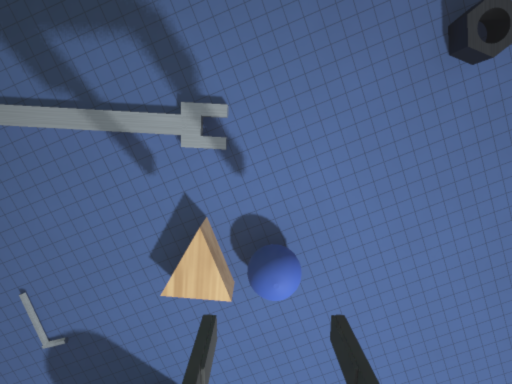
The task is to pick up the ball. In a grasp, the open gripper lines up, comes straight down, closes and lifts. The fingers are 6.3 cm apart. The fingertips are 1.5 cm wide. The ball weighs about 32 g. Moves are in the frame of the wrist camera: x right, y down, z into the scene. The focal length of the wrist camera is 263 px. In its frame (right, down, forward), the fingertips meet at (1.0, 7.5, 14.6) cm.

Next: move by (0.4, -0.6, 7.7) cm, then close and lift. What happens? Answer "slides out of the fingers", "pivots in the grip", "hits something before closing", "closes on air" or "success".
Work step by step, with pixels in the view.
Open fingertips: (235, 272) and (309, 273)
Their height above the table: 2.8 cm
Way in: clear.
The fingers overlap it by 1.9 cm from their tips.
Width at the pads: 4.5 cm
Once gripped, the pads press on it about 10° from head-on.
Weight: about 32 g
Center of mass: (274, 271), 0.1 cm horizontally from the middle of where it's gripped
The pads can hold that.
Answer: success

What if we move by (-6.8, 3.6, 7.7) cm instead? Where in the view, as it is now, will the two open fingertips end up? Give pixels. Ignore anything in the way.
(150, 321) and (224, 322)

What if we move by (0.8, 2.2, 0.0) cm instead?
(230, 365) and (344, 366)
